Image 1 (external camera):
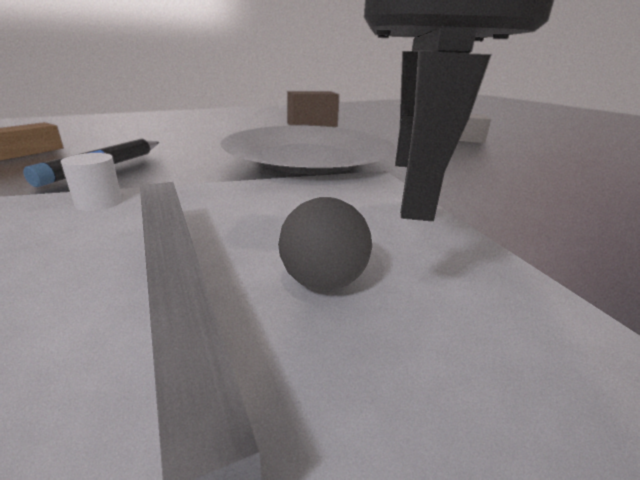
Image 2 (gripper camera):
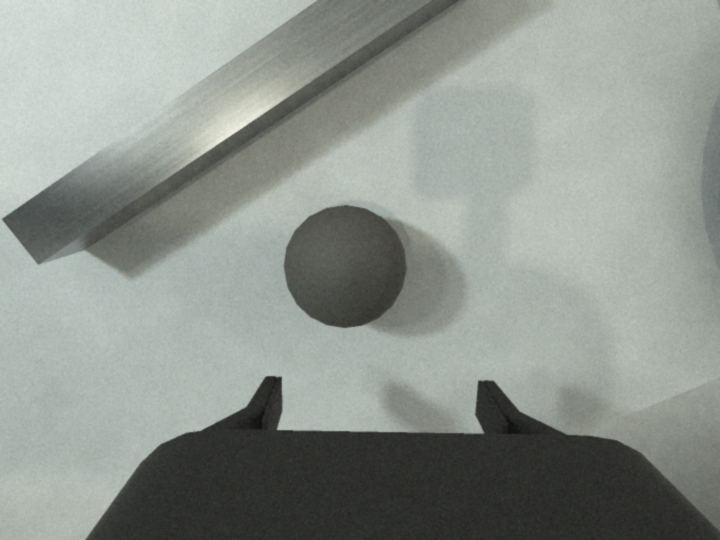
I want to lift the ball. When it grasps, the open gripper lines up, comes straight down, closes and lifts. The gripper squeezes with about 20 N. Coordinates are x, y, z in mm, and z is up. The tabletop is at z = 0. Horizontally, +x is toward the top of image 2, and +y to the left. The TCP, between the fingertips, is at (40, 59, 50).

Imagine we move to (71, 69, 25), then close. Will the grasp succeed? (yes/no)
yes

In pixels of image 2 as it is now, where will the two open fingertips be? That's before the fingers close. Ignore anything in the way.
(262, 280) and (436, 284)

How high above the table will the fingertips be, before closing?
25 mm
